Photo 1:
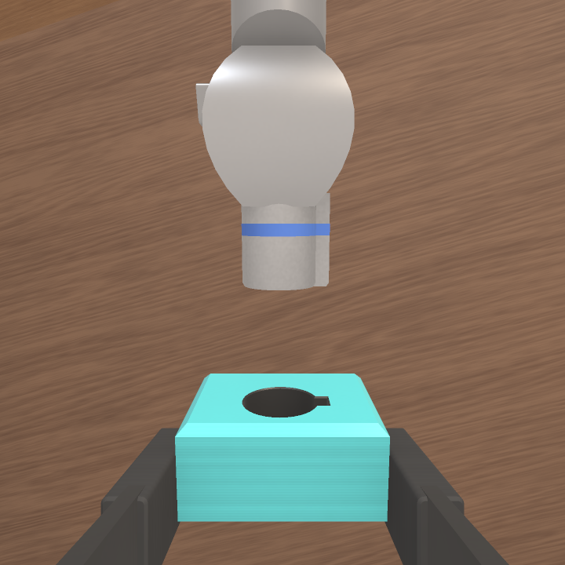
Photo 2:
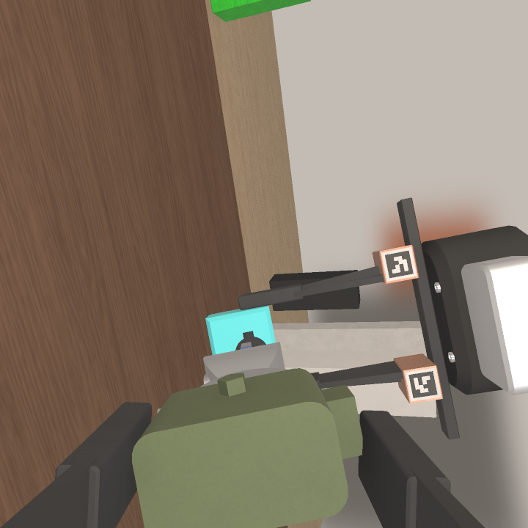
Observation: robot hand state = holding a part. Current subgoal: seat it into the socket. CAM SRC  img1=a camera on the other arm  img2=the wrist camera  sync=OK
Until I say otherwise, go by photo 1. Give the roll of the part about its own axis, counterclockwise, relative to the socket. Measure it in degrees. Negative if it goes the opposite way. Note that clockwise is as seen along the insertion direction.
0.0
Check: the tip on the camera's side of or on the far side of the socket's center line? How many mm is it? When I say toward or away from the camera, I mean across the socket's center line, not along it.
0.0 mm
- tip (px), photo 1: (279, 284)
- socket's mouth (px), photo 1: (280, 400)
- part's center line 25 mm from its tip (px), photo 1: (279, 170)
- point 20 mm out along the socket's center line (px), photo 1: (280, 316)
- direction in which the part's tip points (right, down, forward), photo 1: [0.00, 0.99, 0.14]
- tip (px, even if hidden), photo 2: (250, 365)
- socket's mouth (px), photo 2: (251, 353)
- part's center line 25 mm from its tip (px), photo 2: (249, 380)
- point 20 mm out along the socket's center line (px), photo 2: (251, 361)
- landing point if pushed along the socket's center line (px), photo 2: (252, 353)
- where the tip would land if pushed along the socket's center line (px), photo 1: (279, 400)
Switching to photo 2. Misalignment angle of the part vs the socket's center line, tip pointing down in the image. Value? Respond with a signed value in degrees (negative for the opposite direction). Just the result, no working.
0.0
